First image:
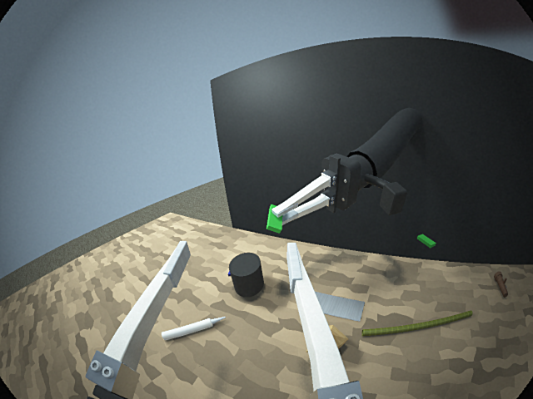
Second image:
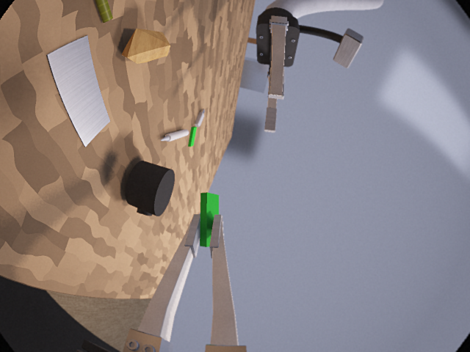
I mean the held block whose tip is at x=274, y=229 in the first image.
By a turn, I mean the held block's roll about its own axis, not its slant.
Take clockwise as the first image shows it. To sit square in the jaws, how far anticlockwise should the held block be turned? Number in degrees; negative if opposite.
27.1
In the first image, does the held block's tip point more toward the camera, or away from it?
toward
